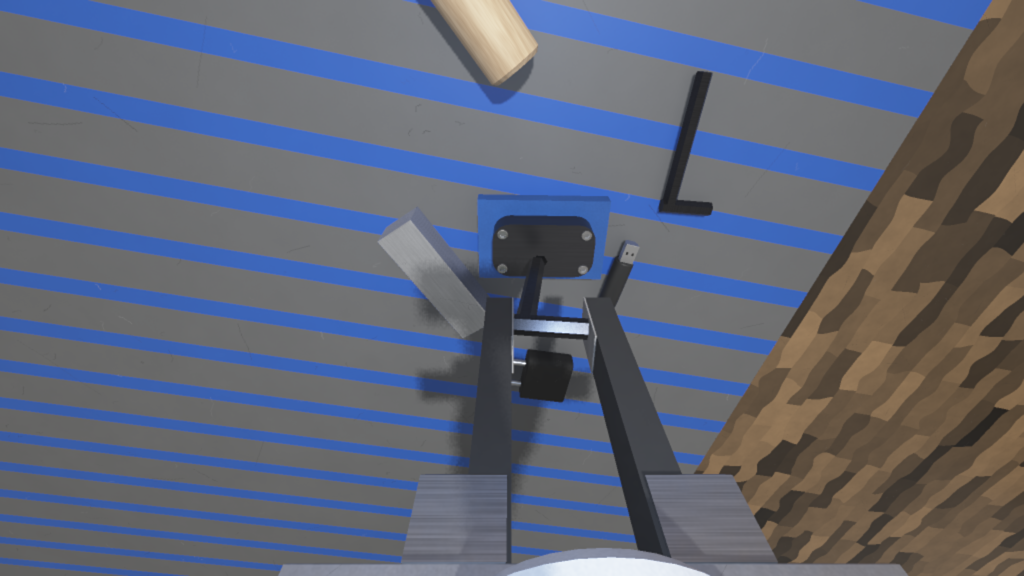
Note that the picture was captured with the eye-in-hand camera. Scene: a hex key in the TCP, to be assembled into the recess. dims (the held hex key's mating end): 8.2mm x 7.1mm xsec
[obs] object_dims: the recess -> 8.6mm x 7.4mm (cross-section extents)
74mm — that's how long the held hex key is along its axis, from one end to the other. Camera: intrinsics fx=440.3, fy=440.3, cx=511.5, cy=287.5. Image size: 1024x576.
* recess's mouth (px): (539, 261)
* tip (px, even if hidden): (537, 263)
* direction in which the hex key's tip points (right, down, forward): [0.12, -0.40, 0.91]
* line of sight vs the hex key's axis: 21°
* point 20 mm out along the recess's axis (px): (542, 279)
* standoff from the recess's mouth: 13.6 mm
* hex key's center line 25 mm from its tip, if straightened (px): (539, 287)
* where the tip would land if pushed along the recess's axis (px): (535, 252)
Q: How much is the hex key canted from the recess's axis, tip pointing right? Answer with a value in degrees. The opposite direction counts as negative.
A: 6
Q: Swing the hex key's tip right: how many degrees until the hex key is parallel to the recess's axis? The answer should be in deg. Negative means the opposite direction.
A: -6
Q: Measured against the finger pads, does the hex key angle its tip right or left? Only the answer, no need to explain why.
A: right
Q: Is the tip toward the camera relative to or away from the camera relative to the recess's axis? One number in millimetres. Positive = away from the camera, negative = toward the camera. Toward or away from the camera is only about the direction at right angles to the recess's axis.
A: -6.3
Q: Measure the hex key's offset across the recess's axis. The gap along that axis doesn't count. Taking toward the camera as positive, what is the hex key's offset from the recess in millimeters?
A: 6.3 mm
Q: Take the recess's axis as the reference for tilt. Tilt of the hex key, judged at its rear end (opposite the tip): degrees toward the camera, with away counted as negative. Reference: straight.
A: 8°
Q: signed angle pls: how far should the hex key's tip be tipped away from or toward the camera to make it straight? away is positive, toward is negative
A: -8°
